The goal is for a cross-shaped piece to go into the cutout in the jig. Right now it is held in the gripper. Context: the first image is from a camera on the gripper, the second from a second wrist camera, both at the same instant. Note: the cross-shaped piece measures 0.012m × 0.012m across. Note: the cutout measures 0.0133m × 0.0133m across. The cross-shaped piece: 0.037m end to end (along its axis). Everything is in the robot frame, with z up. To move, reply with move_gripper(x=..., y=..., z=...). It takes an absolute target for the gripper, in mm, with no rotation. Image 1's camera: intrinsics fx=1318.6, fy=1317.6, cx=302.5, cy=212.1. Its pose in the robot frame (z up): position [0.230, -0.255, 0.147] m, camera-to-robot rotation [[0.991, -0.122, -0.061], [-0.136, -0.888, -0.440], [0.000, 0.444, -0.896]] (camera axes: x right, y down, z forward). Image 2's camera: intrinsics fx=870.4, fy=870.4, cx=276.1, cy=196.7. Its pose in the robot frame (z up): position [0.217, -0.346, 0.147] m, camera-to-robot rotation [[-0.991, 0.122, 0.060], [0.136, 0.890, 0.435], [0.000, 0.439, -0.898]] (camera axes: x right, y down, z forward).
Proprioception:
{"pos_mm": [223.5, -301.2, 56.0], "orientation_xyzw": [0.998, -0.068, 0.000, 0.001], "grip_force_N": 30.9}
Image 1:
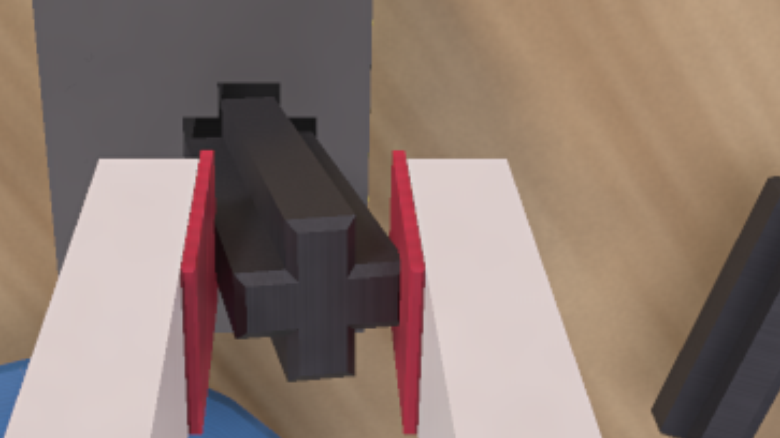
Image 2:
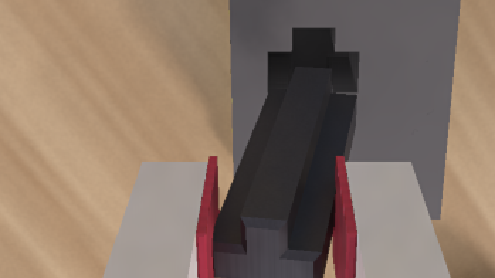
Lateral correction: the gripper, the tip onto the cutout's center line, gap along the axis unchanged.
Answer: move_gripper(x=223.1, y=-303.3, z=56.0)
